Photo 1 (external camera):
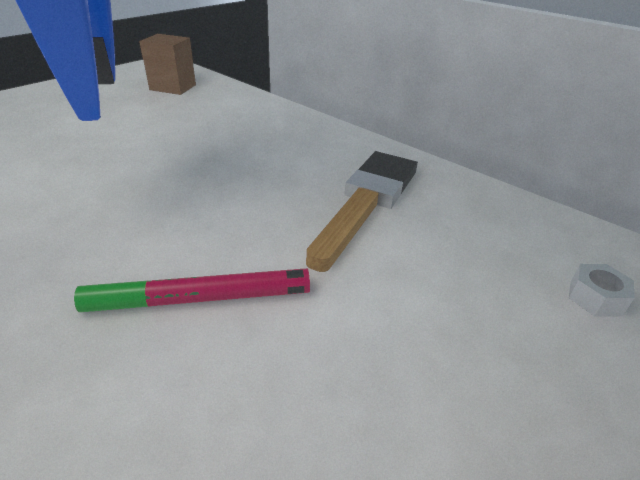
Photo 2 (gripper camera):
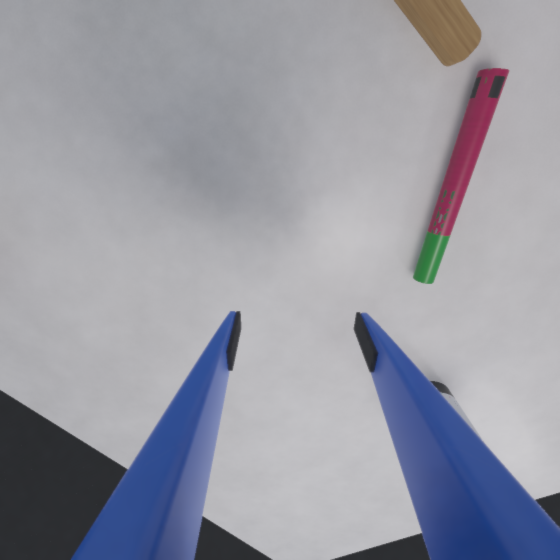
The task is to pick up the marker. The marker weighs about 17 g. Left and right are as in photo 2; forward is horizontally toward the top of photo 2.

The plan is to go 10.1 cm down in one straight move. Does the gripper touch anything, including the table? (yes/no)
yes
